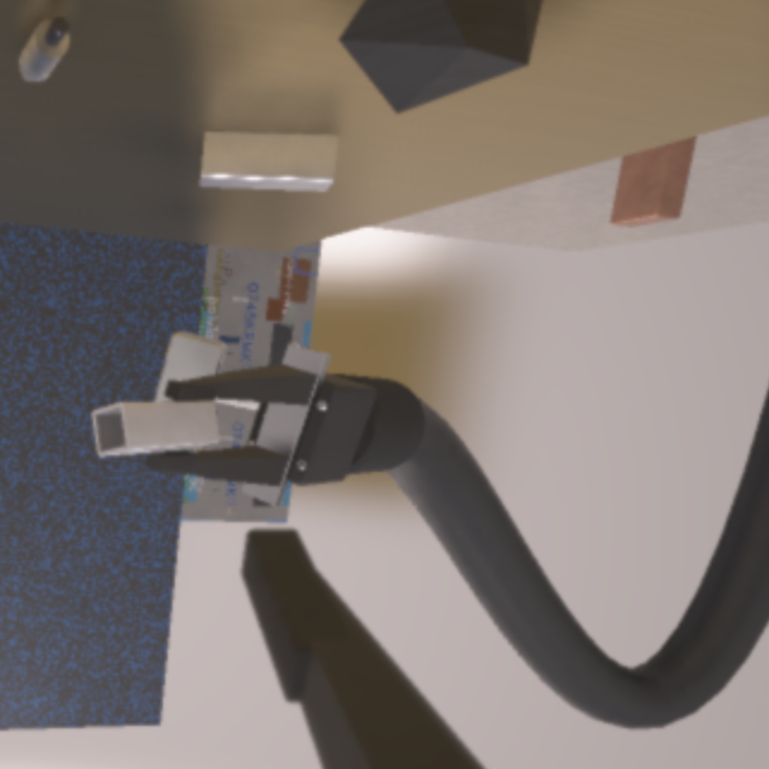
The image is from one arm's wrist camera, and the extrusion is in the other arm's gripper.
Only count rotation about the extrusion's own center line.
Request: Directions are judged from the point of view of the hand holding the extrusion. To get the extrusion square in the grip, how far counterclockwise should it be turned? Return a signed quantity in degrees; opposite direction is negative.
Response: +28.8

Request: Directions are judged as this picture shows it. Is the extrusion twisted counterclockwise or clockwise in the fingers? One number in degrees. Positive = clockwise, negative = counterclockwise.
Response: -28.8

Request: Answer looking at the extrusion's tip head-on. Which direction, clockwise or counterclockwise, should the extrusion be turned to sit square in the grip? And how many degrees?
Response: clockwise, 28.8°
